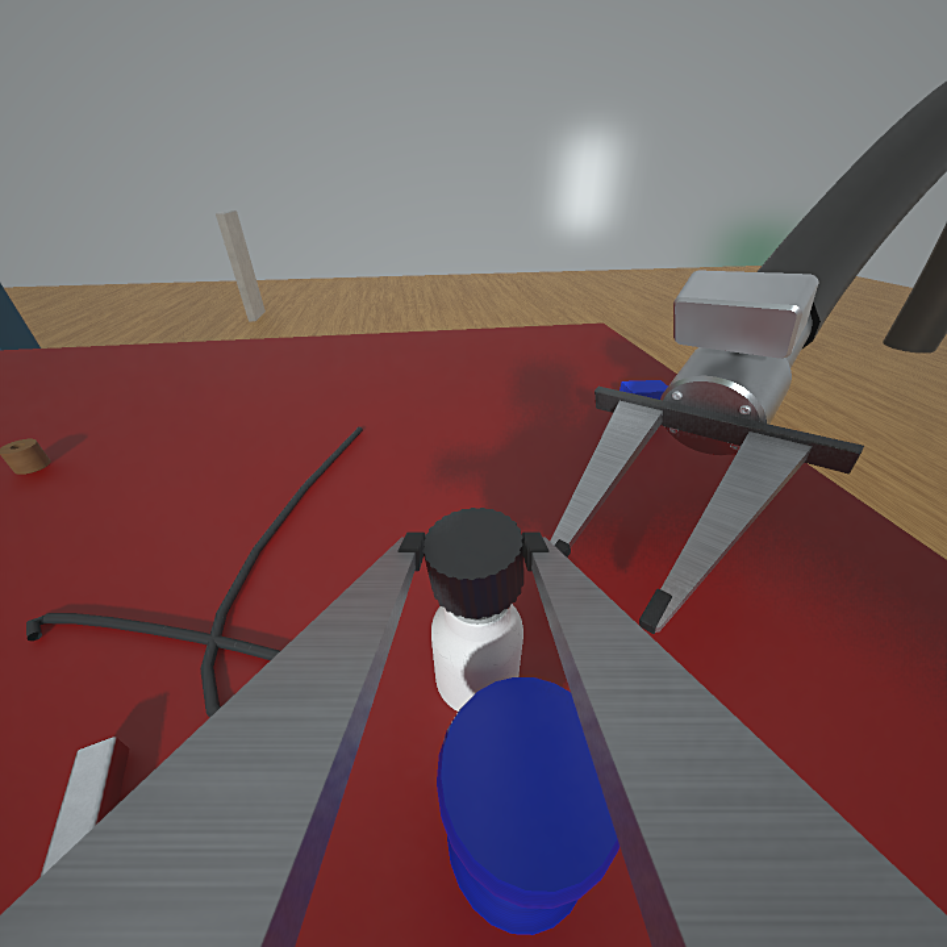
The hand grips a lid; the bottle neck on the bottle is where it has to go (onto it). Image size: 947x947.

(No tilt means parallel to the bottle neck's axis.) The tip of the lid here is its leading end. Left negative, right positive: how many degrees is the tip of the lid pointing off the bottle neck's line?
5°
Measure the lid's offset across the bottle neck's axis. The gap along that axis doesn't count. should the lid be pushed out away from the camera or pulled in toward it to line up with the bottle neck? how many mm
pushed out away from the camera, 1.0 mm
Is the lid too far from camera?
No
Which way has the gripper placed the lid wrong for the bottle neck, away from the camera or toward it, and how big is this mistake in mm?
Toward the camera, 1.0 mm.
